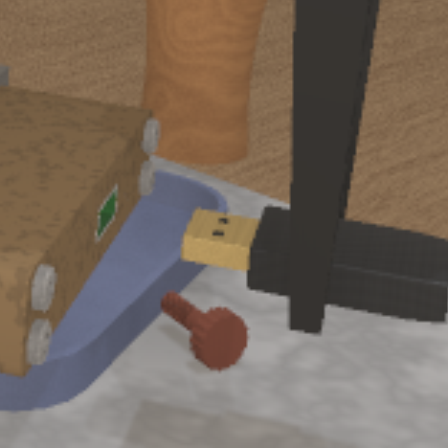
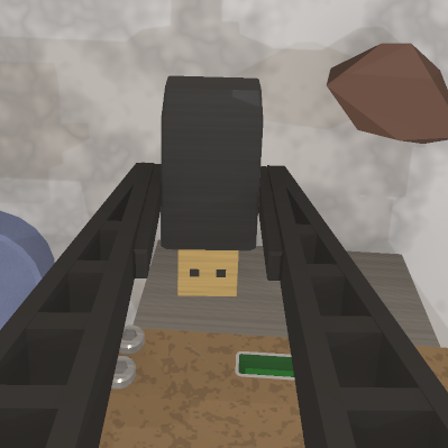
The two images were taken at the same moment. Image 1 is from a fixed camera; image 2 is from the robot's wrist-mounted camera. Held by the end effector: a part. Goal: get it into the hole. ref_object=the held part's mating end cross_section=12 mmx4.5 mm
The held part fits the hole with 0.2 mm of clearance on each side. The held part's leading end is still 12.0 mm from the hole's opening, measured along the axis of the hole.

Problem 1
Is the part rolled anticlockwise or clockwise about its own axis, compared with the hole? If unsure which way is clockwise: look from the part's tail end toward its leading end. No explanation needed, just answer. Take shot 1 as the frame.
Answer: Anticlockwise
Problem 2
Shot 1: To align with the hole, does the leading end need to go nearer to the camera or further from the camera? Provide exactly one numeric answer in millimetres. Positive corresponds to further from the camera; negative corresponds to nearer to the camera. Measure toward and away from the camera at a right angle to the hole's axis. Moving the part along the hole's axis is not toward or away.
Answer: -14.8
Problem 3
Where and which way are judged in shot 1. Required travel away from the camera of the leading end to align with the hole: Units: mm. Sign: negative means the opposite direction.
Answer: -14.8
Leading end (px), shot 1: [188, 233]
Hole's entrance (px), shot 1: [107, 213]
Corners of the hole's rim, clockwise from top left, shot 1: [116, 187], [114, 214], [96, 240], [99, 211]
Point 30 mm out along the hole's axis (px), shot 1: [283, 245]
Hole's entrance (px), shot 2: [269, 365]
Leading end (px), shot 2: [207, 289]
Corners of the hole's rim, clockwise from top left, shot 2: [239, 353], [299, 357], [301, 377], [238, 373]
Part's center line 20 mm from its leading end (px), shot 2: [209, 203]
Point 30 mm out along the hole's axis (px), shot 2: [278, 235]
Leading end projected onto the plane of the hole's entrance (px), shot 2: [205, 336]
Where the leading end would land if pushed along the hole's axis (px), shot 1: [122, 221]
